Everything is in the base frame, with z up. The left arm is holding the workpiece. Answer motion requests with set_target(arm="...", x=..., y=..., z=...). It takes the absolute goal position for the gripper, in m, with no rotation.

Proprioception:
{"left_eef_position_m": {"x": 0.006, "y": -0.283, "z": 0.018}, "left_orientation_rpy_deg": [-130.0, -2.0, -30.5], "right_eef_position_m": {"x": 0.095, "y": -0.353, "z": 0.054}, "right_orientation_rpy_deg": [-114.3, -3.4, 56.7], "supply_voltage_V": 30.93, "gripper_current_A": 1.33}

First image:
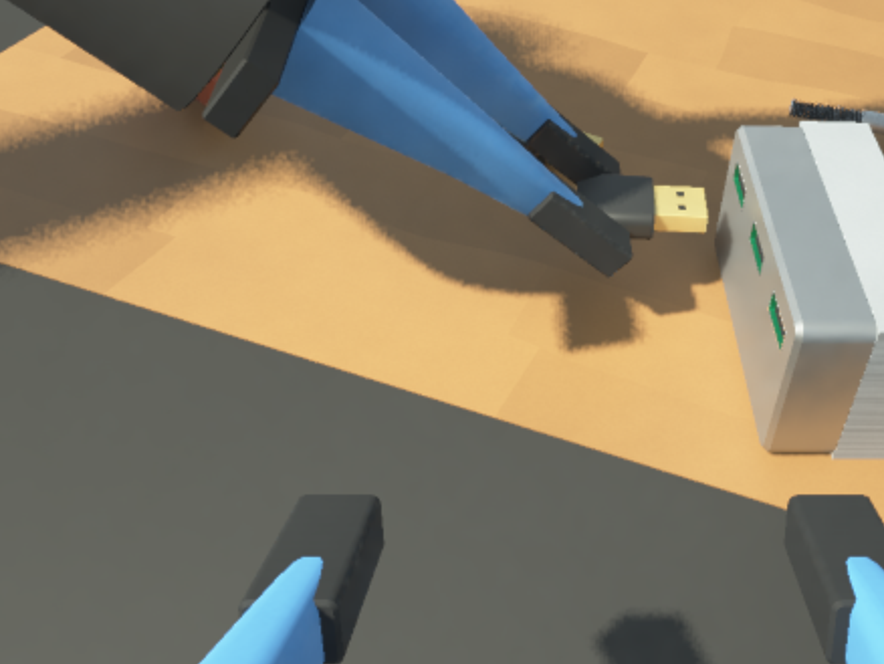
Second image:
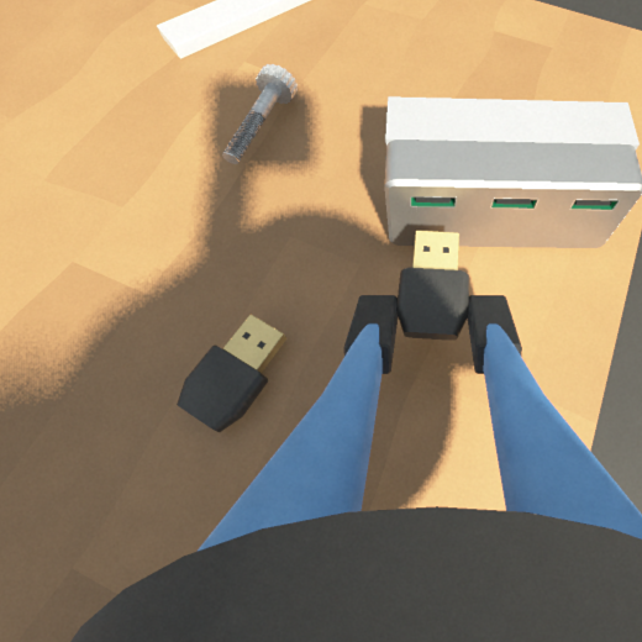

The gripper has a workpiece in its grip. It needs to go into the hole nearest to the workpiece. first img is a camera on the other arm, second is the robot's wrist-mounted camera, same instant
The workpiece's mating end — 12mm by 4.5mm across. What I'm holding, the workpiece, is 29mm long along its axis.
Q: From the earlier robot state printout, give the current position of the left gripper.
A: {"x": 0.006, "y": -0.283, "z": 0.018}

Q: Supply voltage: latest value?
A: 30.93 V
